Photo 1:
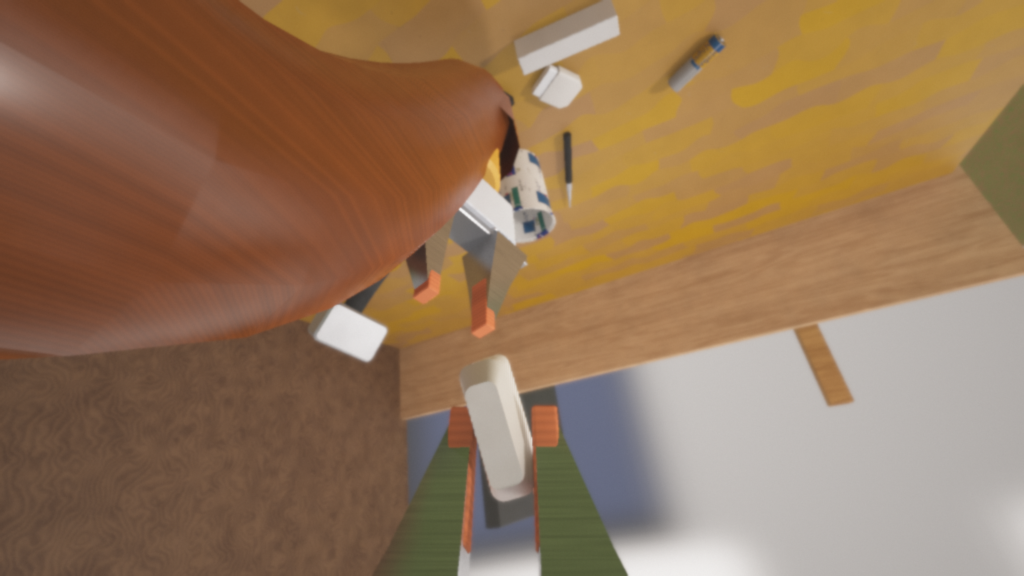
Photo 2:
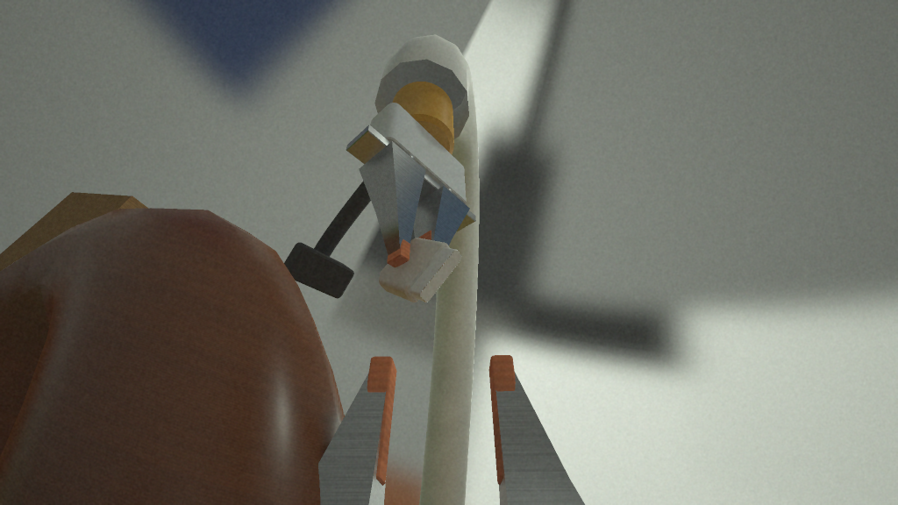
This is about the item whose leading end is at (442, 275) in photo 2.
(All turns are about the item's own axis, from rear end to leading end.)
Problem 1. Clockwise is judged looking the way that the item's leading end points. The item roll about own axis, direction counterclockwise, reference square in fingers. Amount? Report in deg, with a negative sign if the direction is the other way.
+16
